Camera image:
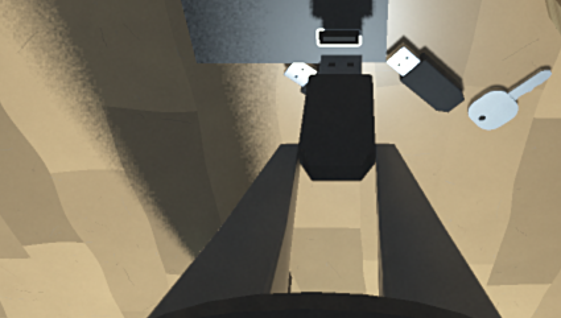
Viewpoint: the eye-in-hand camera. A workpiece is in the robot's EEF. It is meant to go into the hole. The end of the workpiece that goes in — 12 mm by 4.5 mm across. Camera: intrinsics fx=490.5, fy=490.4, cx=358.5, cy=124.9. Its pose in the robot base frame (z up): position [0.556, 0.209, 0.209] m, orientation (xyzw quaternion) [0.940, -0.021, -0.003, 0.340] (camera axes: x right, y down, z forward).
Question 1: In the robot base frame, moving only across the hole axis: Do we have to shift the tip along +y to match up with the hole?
Yes
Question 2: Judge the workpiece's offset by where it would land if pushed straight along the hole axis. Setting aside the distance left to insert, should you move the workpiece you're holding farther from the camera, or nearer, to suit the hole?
Nearer
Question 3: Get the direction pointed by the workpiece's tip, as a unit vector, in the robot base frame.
[0.01, 0.00, -1.00]
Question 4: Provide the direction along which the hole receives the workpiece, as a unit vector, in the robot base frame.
[0.00, 0.00, -1.00]
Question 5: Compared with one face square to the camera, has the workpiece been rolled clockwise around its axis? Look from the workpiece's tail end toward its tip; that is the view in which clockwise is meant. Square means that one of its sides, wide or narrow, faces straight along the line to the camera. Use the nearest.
No
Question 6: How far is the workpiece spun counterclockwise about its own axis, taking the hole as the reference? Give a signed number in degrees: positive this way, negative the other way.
0
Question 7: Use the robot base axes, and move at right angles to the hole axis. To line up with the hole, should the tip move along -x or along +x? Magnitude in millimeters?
-x, 0.8 mm
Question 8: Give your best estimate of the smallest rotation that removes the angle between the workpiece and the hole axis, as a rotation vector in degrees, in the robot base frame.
[0, 1, 0]
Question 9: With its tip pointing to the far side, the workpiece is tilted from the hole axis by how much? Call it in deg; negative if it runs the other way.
0
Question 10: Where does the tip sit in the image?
(341, 60)
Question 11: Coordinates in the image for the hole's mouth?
(339, 37)
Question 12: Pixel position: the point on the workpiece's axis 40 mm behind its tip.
(337, 154)
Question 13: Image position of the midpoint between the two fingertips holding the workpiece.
(337, 150)
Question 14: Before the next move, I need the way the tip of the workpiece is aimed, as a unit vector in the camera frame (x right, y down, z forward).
[0.00, -0.64, 0.77]
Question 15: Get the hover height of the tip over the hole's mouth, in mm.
8.6 mm
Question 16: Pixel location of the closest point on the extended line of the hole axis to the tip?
(338, 52)
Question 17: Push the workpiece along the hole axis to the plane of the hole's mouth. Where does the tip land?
(342, 45)
